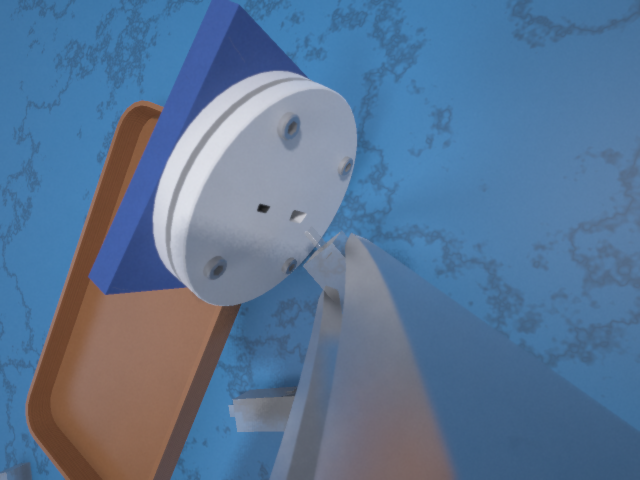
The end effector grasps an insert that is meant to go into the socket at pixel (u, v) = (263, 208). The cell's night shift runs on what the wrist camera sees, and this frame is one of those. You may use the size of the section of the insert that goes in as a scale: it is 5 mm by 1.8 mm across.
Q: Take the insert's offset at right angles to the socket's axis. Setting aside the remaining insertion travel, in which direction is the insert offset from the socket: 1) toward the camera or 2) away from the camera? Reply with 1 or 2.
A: 2

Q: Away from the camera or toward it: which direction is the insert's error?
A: Away from the camera.

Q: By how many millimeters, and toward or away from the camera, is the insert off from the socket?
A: 12.5 mm away from the camera.

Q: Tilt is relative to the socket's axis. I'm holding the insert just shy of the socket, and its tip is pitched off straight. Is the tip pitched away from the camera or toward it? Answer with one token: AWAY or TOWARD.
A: TOWARD

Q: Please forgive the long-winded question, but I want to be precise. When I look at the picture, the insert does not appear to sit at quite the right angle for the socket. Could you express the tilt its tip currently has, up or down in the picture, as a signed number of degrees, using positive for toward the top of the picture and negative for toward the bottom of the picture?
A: +15°
